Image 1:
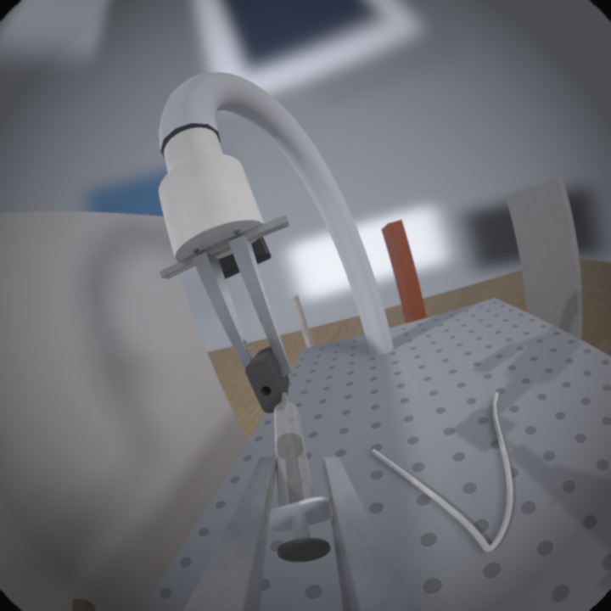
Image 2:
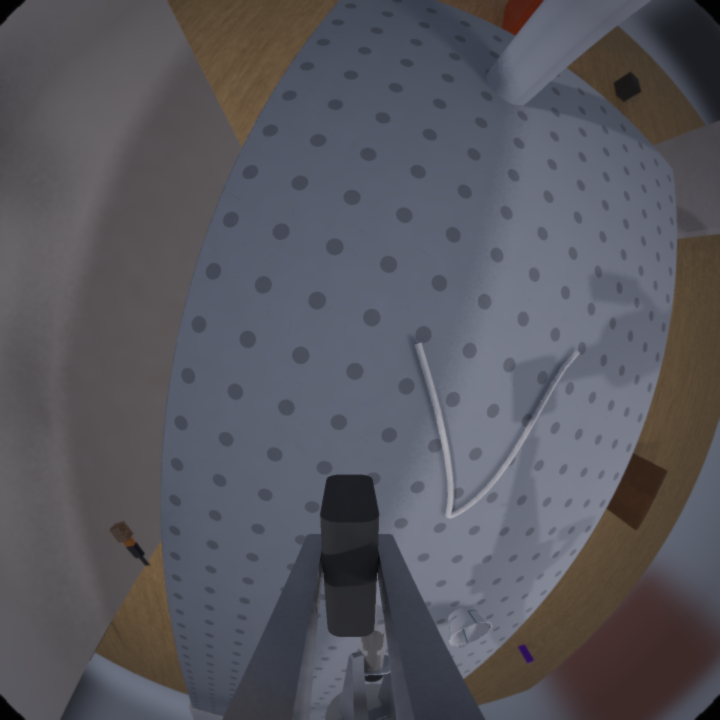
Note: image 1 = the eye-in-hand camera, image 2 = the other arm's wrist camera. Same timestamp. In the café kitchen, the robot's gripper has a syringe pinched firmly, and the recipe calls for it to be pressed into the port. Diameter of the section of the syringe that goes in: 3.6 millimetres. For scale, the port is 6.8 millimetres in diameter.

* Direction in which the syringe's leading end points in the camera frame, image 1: [-0.12, -0.17, 0.98]
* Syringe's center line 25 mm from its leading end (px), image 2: [372, 619]
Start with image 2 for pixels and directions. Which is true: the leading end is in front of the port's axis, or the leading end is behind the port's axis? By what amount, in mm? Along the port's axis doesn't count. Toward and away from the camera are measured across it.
Behind, 6.5 mm
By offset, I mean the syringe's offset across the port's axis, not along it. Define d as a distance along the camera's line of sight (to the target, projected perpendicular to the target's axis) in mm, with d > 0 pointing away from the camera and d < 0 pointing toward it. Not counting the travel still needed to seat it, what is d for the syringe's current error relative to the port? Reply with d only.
6.5
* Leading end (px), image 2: [373, 592]
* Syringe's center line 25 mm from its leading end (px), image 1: [286, 415]
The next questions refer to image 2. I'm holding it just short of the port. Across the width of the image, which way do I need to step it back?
To the left.
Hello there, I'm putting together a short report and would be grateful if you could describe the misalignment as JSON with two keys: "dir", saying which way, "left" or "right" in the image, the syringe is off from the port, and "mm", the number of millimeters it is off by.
{"dir": "right", "mm": 10.1}
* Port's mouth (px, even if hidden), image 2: [348, 601]
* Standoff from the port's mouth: 0.4 mm
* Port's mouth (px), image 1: [265, 391]
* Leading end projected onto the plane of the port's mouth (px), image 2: [373, 591]
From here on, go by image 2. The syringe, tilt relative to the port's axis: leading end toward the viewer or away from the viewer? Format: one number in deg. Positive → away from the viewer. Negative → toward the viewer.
-11
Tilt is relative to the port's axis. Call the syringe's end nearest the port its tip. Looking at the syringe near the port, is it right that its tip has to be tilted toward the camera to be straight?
No
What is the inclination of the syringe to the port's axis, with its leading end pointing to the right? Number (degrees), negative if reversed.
-1
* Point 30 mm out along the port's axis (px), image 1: [259, 409]
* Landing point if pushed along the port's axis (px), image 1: [284, 394]
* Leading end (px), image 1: [284, 394]
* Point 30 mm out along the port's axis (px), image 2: [349, 641]
